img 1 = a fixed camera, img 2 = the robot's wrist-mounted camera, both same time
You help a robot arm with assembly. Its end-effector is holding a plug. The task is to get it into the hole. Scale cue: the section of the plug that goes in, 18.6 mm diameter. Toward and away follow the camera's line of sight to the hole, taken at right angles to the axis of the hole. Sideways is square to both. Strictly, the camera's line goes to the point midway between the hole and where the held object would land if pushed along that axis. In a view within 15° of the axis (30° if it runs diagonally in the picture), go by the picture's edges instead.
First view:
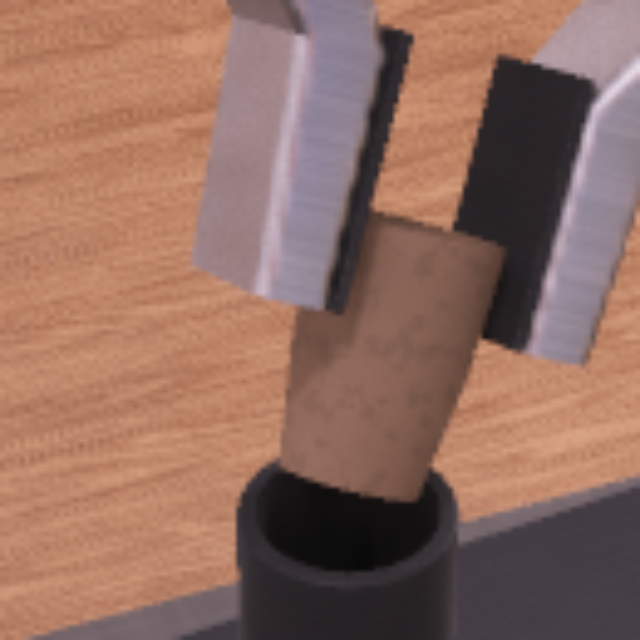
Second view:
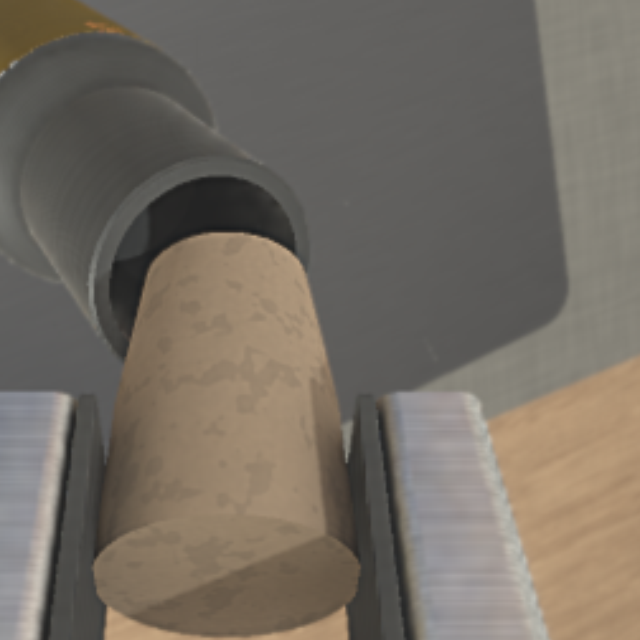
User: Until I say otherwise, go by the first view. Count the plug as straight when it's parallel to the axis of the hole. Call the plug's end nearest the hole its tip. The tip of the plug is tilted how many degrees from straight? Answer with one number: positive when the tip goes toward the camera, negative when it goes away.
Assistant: +33°
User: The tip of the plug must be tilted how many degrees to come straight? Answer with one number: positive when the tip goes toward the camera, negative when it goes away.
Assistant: -33°
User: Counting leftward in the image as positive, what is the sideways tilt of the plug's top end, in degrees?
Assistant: -13°
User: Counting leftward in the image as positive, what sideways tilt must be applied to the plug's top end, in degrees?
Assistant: 13°
